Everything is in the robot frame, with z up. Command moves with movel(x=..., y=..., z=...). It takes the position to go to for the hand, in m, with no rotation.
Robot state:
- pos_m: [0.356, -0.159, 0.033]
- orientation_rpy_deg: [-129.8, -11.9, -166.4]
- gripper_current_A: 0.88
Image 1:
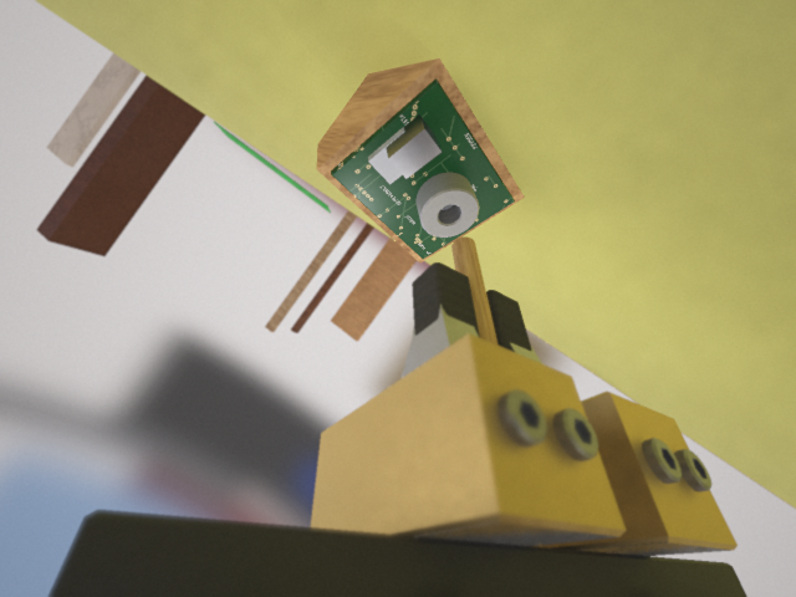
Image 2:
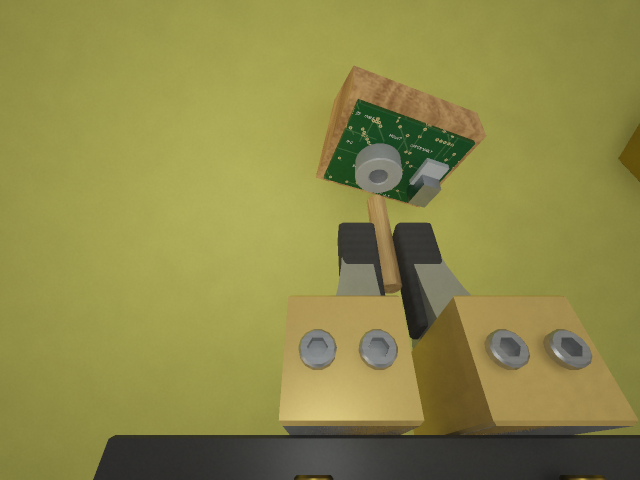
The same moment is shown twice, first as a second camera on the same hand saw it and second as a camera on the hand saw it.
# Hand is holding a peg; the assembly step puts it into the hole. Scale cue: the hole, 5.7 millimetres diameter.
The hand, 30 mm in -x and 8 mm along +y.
movel(x=0.326, y=-0.151, z=0.033)
